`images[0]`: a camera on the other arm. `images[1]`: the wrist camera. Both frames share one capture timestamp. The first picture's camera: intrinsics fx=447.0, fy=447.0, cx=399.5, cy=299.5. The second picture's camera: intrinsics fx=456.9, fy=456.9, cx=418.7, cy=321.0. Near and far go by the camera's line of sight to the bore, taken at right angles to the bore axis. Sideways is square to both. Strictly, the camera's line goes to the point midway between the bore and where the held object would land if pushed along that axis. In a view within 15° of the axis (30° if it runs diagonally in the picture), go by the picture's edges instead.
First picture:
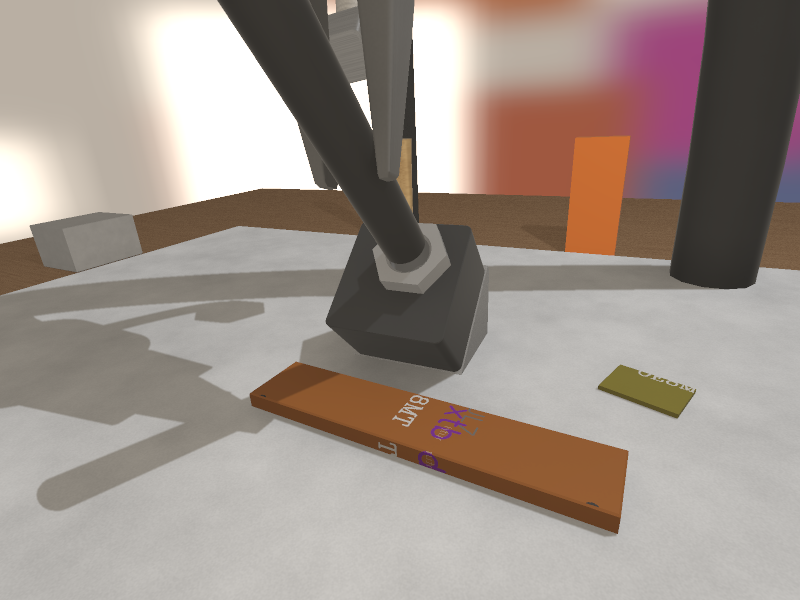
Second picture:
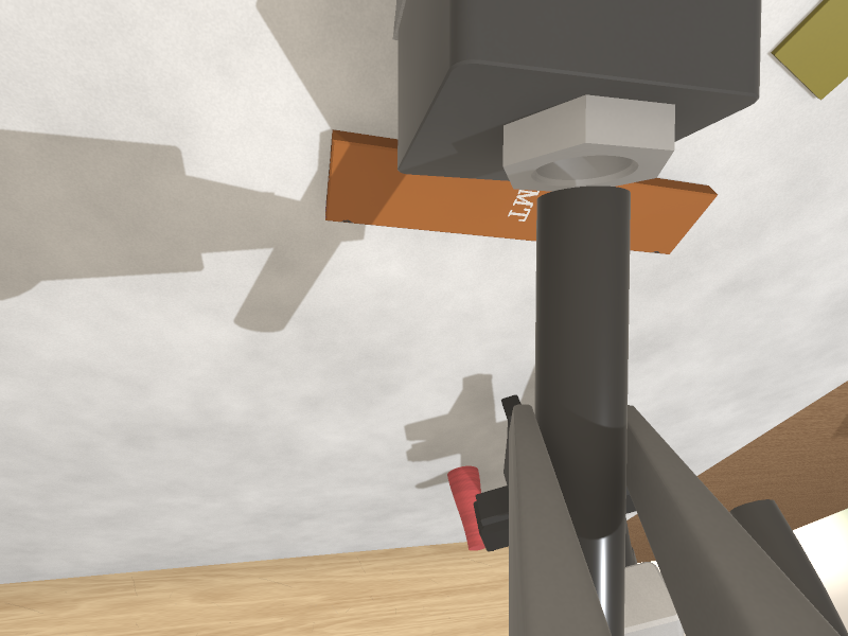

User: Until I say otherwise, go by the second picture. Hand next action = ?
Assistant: It's lined up and straight, so guide it straight in.
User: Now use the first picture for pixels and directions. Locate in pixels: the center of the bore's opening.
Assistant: (408, 251)
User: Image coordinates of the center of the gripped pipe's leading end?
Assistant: (404, 245)
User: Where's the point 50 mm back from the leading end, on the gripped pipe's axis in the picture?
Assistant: (359, 166)
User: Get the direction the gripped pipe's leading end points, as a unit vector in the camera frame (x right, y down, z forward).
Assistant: [0.32, 0.45, 0.84]
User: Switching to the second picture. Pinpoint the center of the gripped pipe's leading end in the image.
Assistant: (582, 197)
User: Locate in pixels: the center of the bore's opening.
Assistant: (582, 172)
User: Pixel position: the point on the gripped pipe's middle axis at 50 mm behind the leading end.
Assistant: (579, 427)
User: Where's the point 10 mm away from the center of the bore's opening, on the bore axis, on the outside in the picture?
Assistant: (582, 218)
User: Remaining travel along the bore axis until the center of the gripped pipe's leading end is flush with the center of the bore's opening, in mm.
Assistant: 5.5 mm
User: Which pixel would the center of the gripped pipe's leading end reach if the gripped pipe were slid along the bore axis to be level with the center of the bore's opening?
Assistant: (582, 172)
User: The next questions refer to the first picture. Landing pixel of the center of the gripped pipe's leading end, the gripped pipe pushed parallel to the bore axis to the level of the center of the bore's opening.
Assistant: (408, 251)
